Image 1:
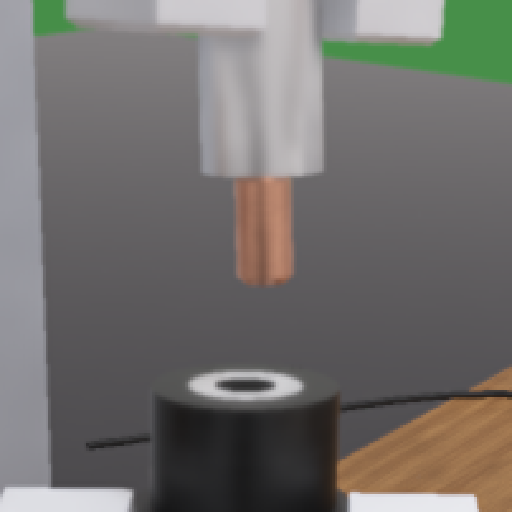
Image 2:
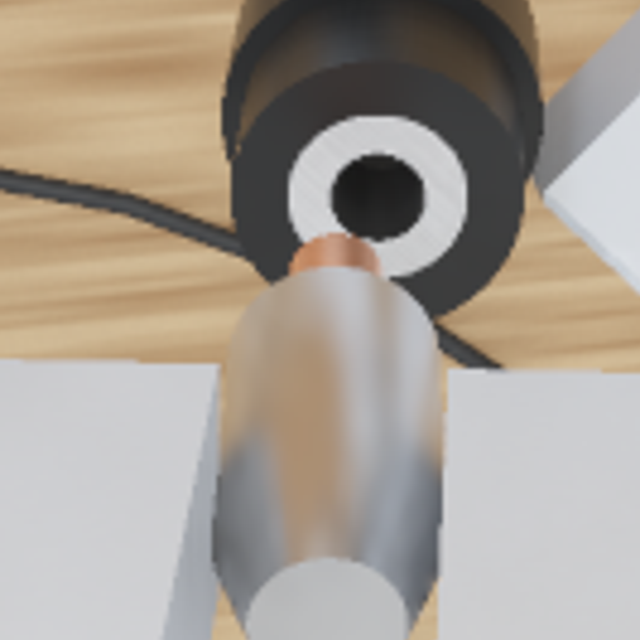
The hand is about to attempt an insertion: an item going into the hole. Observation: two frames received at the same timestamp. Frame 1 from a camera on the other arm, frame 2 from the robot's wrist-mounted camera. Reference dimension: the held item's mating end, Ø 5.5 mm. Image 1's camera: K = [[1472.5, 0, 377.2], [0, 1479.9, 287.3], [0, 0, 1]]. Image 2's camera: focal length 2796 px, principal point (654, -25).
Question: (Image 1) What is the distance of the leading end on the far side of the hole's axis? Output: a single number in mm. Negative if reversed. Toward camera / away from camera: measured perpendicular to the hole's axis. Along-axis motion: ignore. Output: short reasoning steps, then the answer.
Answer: Image 1: leading end at (265, 282), hole at (245, 385)
Image 2: leading end at (336, 267), hole at (378, 197)
Let g be the gap along the axis, d the offset away from image 1's camera, and s the offset to the right in image 1
s ≈ 1.7 mm
In image 1 it looks 10.1 mm out along the axis: 0.97 g + 0.24 d = 10.1
In image 2 it looks -2.2 mm across the axis (right is positive): -0.64 d - 0.77 s = -2.2
Solving: g = 10.1 mm, d = 1.4 mm
=> +1.4
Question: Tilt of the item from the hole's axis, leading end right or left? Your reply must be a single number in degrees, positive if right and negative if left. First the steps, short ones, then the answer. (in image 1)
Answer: Leading end at (265, 282)
20 mm back along its center line: (260, 77)
If it were straight, that would be at (268, 77)
The difference has a component of 7.9 px left
At about 10.39 px/mm, that's 7.9 / 10.39 = 0.8 mm
Its rear end leans asin(0.8 / 20) = 2° that way, so its leading end points right
=> +2
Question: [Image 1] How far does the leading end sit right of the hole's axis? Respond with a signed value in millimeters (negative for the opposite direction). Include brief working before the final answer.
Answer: Leading end at (265, 282), hole at (245, 385)
Gap along the axis ≈ 10.1 mm
Pushed straight in, it lands at (263, 382)
Its miss has a component of 17.5 px right
Scale that way ≈ 10.07 px/mm
Offset = 17.5 / 10.07 = 1.7 mm
=> +1.7
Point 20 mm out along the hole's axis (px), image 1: (248, 183)
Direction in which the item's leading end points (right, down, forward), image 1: [0.01, 0.98, 0.18]
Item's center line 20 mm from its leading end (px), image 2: (331, 446)
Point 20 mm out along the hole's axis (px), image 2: (369, 349)
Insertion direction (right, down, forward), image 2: [-0.07, -0.35, 0.93]
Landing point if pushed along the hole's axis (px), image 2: (342, 195)
